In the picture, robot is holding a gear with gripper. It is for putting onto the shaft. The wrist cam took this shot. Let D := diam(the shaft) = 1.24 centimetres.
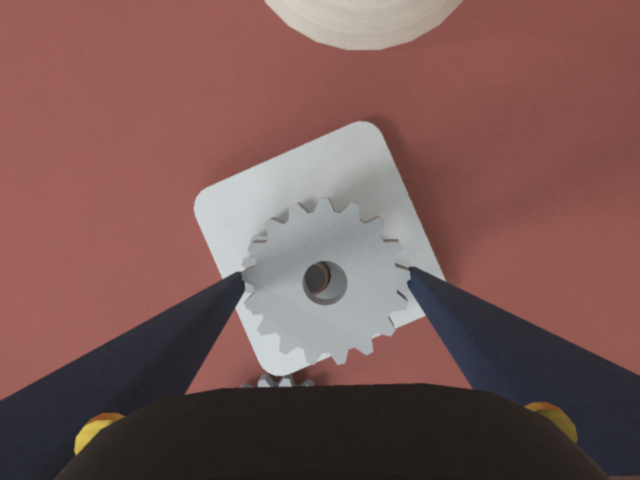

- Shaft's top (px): (310, 278)
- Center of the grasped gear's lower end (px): (326, 278)
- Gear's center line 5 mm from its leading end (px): (325, 280)
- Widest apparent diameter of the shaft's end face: 30 px
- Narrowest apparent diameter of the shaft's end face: 29 px
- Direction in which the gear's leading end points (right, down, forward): [0.06, -0.11, 0.99]
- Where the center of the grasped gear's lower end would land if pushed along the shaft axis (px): (326, 275)
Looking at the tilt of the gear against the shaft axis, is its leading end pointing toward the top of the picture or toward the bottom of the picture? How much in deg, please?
5° up
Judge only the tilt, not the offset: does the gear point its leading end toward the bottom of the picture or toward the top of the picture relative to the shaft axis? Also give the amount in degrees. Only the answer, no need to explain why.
5° up
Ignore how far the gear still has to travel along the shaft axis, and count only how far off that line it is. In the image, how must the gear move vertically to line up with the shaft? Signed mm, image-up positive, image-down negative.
-1.1 mm
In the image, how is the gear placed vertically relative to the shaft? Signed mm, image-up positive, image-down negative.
+1.1 mm
